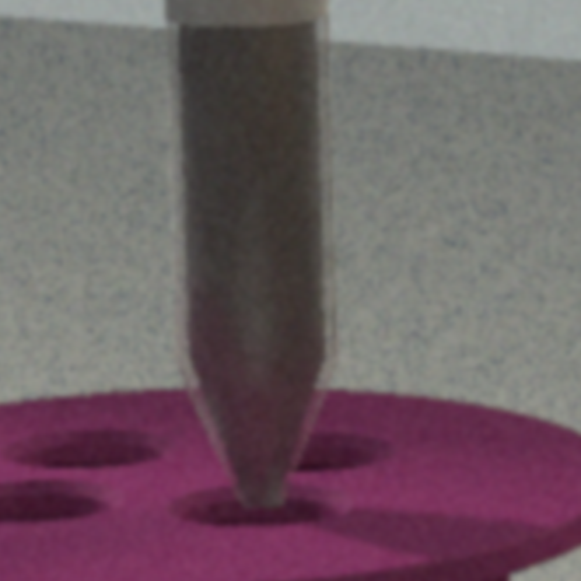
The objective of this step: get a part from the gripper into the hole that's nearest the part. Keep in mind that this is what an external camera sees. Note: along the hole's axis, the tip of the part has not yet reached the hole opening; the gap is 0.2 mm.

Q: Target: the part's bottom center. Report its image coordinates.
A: (261, 503)
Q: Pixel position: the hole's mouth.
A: (260, 505)
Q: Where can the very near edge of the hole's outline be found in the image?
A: (260, 524)
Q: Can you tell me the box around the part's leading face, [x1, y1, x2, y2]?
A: [241, 498, 281, 508]
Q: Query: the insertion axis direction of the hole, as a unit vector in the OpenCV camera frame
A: [0.05, 0.98, 0.20]
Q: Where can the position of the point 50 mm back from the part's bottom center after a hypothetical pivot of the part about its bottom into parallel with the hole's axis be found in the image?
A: (247, 101)
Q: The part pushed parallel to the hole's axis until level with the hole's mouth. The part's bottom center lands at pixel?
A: (261, 504)
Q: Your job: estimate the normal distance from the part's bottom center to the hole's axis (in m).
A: 0.000 m
